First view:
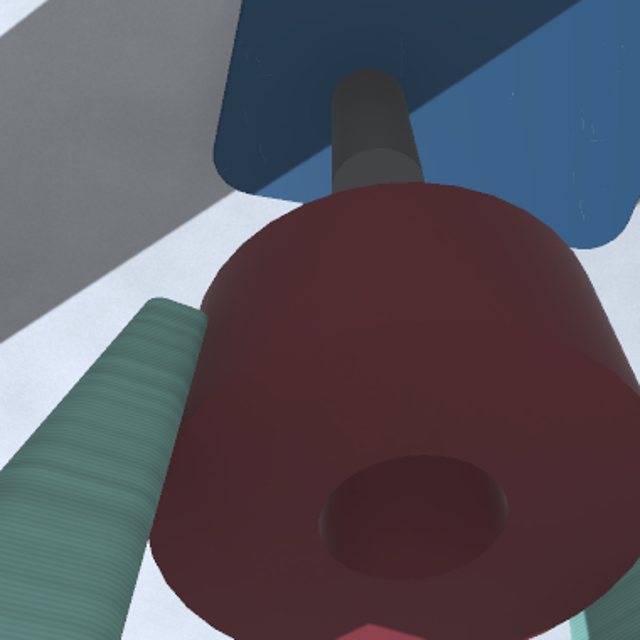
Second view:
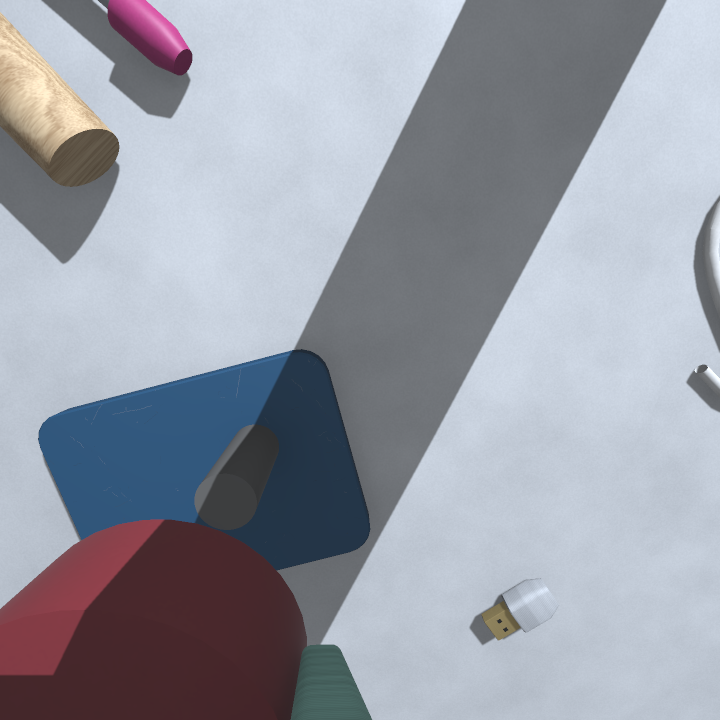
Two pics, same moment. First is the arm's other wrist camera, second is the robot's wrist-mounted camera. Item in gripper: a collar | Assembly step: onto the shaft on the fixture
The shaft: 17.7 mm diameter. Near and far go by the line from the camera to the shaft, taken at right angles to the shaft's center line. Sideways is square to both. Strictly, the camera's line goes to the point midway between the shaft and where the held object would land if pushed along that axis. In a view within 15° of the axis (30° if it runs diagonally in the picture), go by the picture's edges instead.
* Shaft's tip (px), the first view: (378, 189)
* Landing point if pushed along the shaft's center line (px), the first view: (377, 172)
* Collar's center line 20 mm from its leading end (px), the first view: (414, 519)
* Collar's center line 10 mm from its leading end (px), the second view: (138, 704)
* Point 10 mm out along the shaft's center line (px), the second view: (214, 523)
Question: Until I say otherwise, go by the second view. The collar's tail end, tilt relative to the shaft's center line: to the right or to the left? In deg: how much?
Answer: Left, 1°
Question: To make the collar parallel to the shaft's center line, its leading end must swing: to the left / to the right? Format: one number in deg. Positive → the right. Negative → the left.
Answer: -1
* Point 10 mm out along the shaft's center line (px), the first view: (382, 221)
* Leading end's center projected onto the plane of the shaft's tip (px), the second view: (233, 512)
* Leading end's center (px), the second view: (167, 648)
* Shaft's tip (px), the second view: (225, 502)
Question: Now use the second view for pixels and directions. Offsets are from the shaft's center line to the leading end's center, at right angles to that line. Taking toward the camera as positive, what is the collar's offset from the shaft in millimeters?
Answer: -2.0 mm
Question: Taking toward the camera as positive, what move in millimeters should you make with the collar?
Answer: 2.0 mm
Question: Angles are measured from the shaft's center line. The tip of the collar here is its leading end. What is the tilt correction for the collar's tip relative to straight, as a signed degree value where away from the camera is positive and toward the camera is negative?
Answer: -3°
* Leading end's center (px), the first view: (399, 350)
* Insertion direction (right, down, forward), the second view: [-0.03, -0.19, 0.98]
